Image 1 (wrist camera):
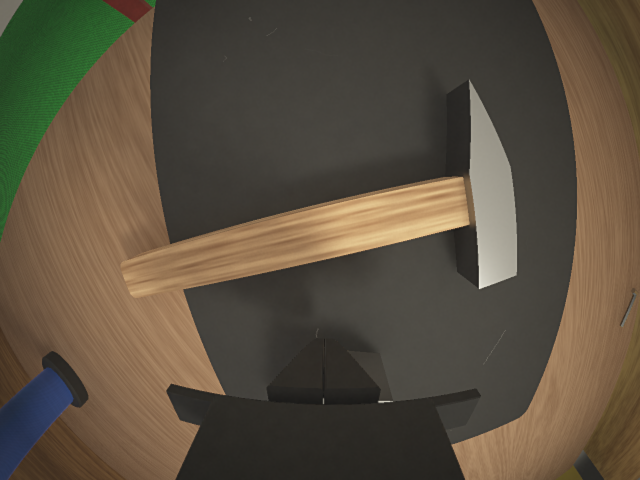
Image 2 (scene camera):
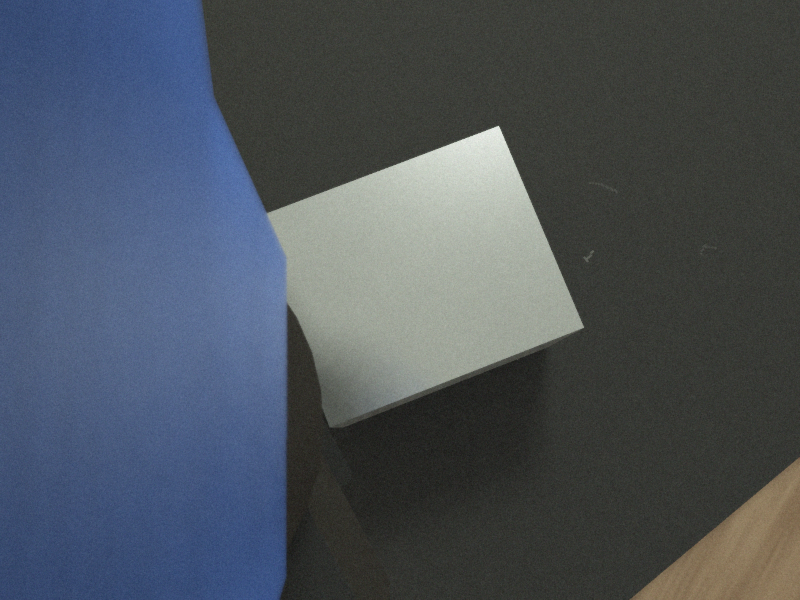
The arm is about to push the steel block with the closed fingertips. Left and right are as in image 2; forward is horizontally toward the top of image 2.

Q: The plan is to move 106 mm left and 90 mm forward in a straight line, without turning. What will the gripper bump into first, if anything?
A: The hammer
